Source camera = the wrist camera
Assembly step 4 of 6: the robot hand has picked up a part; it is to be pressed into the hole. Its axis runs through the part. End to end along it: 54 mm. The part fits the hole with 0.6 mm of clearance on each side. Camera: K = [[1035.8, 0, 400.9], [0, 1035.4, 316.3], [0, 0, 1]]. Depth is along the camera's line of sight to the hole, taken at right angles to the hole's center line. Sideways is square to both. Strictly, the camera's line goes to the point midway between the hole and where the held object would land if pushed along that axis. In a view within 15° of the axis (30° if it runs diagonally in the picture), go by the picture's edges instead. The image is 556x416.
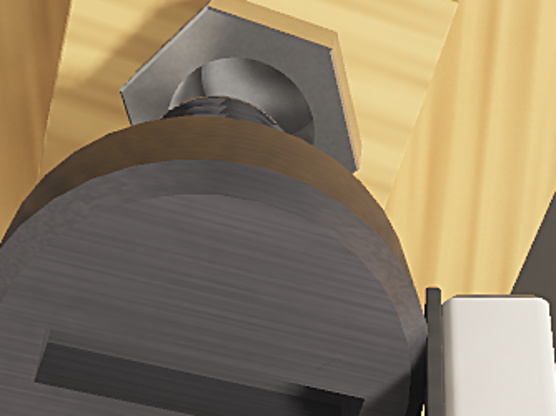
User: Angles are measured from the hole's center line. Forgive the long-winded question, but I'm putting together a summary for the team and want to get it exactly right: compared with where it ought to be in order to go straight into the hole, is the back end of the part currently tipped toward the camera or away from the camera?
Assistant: Toward
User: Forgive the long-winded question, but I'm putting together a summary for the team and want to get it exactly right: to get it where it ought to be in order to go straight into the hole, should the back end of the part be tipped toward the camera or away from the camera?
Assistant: Away
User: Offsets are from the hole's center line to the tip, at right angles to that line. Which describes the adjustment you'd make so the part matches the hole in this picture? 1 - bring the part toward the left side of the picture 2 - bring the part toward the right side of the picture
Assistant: 2
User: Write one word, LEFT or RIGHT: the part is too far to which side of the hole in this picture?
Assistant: LEFT
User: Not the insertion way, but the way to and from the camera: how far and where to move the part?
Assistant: 1.2 mm farther from the camera
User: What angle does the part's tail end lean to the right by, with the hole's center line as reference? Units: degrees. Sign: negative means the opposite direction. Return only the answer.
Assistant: 7
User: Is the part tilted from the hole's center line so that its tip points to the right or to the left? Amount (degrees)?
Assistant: 7° left
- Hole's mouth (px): (241, 130)
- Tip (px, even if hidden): (218, 168)
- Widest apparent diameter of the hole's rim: 150 px
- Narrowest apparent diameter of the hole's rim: 138 px
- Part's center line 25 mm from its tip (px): (213, 247)
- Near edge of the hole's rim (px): (270, 65)
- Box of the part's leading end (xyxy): [145, 99, 289, 233]
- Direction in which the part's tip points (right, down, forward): [-0.13, -0.46, 0.88]
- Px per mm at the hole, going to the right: 7.1
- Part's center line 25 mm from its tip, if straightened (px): (181, 249)
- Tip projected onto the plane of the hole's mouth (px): (240, 121)
